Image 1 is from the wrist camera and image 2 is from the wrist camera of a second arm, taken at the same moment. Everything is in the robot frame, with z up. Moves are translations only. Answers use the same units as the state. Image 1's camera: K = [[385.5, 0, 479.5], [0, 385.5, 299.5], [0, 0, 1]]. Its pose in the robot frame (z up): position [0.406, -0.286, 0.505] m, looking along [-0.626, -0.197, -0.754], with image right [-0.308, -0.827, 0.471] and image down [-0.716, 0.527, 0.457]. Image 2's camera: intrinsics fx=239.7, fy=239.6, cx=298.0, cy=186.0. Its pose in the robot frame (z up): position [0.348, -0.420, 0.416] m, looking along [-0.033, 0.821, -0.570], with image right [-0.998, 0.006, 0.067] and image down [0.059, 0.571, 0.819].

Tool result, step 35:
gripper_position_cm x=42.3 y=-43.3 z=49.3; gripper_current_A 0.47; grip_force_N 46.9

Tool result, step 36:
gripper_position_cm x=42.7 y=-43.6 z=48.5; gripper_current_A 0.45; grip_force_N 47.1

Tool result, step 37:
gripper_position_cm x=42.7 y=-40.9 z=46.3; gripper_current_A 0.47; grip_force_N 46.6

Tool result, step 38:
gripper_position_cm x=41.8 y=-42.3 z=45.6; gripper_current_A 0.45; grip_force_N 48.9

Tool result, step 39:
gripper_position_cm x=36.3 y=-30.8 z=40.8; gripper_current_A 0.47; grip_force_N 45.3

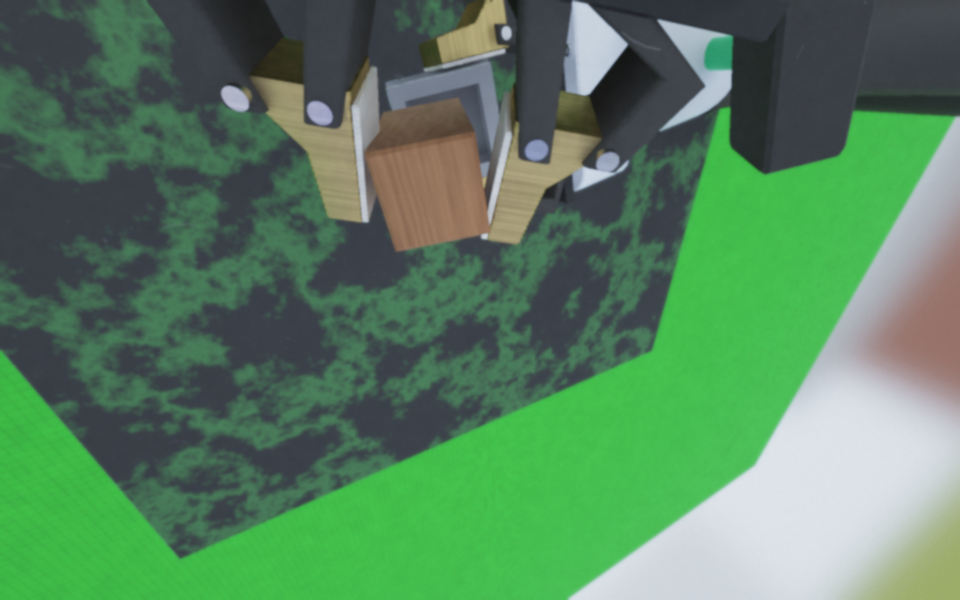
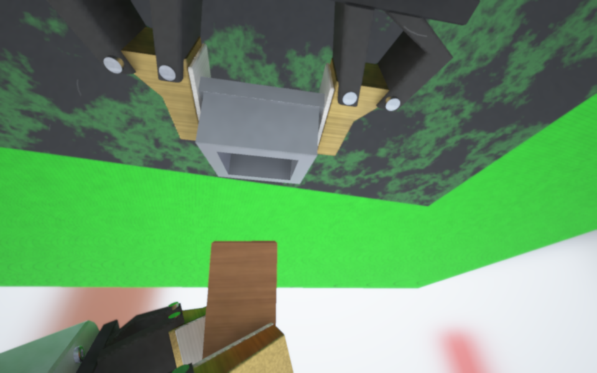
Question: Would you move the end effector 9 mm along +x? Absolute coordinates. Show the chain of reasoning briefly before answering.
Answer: Now at x=36.3 y=-30.8 z=40.8
Move by x=0.9 y=0.0 z=0.0
x: 36.3 + 0.9 = 37.2
y: -30.8 + 0.0 = -30.8
z: 40.8 + 0.0 = 40.8
Final answer: x=37.2 y=-30.8 z=40.8
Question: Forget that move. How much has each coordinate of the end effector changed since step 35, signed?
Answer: x=-6.0 y=12.5 z=-8.5
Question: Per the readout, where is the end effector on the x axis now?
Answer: 36.3
